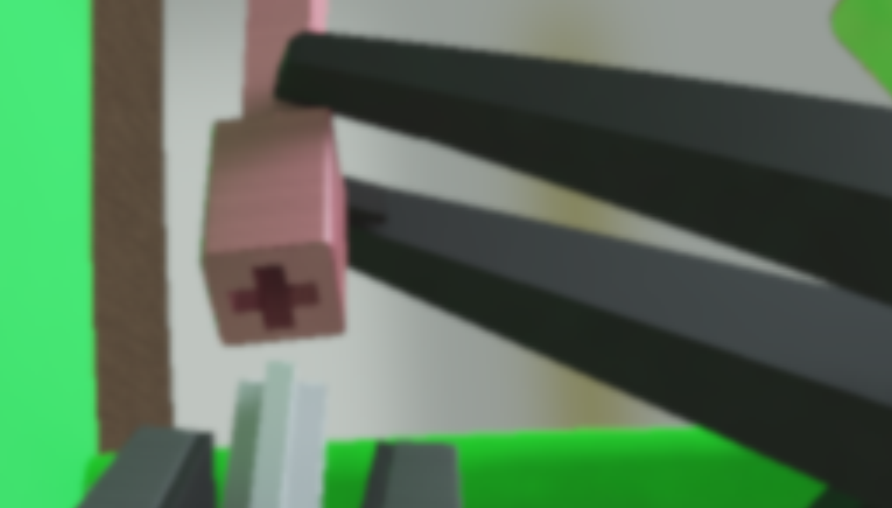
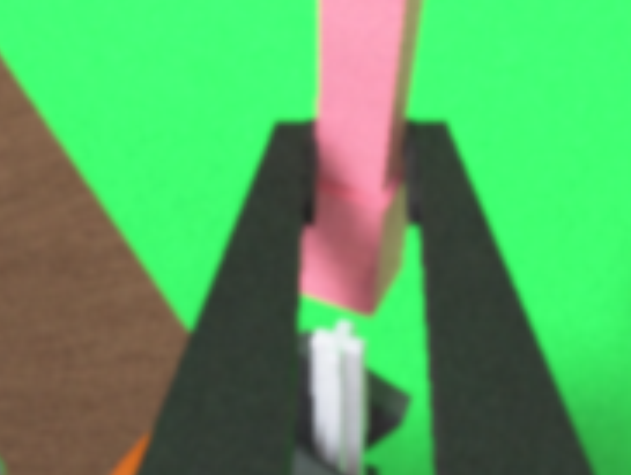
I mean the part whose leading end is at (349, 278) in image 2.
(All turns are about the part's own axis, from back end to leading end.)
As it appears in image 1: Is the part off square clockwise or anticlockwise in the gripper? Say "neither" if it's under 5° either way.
anticlockwise
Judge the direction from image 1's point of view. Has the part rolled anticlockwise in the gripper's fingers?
yes
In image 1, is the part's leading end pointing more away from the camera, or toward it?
toward
